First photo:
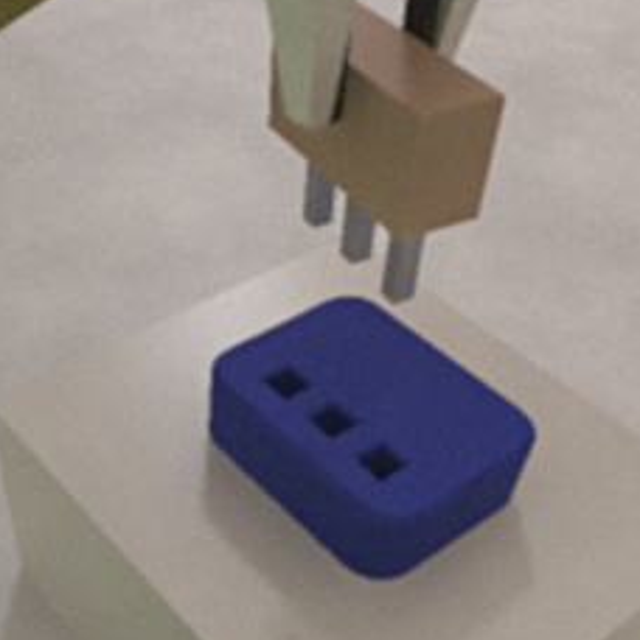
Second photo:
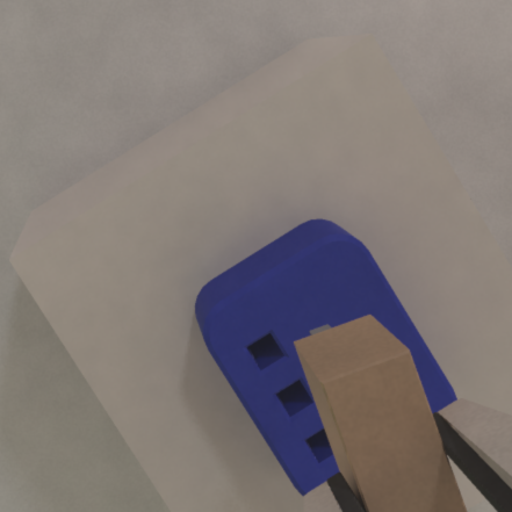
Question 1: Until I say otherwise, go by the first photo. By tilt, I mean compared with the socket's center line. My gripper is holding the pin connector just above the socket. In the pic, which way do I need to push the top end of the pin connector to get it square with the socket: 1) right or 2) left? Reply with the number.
1
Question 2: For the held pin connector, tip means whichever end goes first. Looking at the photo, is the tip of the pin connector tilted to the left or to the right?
To the right.
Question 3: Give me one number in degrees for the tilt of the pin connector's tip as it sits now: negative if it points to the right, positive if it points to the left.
-3°
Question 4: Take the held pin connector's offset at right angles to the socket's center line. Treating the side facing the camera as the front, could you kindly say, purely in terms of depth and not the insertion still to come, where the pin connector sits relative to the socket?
Behind it
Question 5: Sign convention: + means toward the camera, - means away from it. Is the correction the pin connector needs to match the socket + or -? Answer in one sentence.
The correction is +.
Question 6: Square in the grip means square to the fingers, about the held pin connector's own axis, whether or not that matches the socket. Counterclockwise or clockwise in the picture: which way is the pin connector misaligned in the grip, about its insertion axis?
clockwise
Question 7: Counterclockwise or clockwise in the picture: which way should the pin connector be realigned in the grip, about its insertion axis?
counterclockwise
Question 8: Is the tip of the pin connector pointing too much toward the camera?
Yes
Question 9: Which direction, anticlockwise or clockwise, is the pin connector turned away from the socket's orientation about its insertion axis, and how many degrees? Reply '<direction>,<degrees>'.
clockwise,12
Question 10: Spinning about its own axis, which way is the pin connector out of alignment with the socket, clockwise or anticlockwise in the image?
It's out clockwise.
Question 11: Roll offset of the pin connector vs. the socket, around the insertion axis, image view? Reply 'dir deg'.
cw 12
